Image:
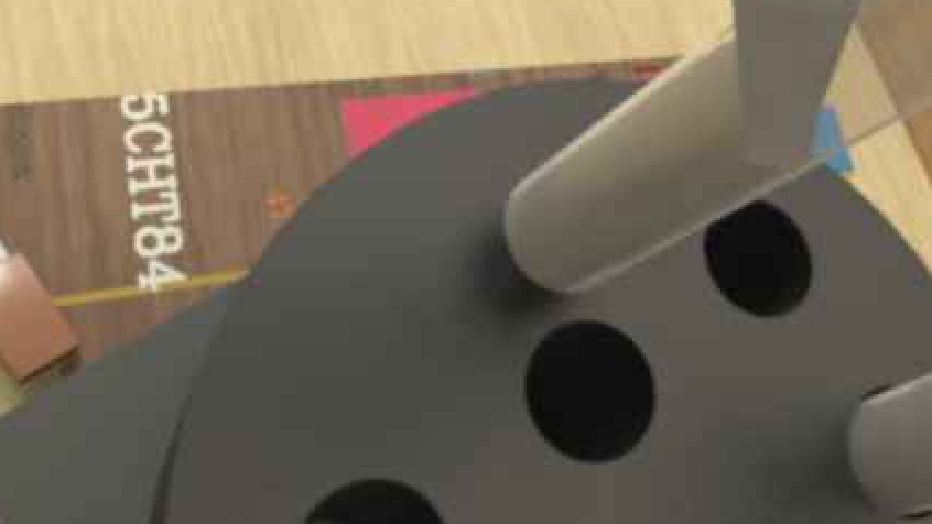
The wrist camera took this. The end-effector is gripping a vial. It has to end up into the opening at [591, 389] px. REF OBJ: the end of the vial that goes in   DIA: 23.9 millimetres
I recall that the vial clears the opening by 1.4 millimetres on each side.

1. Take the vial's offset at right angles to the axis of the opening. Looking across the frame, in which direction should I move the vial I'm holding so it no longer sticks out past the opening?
To the right.
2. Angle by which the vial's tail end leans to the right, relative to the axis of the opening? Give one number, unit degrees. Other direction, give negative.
6
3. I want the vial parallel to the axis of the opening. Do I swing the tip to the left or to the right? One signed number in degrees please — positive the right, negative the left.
6
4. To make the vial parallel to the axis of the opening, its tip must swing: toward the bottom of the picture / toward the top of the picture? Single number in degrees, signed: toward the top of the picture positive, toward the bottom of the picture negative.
-2
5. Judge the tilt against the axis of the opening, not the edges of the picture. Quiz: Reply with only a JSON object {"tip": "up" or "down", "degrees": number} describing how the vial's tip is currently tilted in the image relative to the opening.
{"tip": "up", "degrees": 2}
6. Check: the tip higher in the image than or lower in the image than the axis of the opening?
Higher
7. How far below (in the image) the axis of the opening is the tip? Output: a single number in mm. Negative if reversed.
-26.1
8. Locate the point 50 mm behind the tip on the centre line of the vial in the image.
(701, 139)
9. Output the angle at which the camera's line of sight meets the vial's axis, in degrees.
31°
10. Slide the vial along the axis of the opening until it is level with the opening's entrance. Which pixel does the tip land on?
(541, 249)
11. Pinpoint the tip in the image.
(560, 231)
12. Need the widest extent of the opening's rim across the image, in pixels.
145 px
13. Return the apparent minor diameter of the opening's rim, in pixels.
129 px
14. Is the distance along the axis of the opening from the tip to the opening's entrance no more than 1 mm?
No
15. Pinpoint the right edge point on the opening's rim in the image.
(656, 396)
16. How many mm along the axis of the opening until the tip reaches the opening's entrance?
11.1 mm
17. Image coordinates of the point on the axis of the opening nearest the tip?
(613, 376)
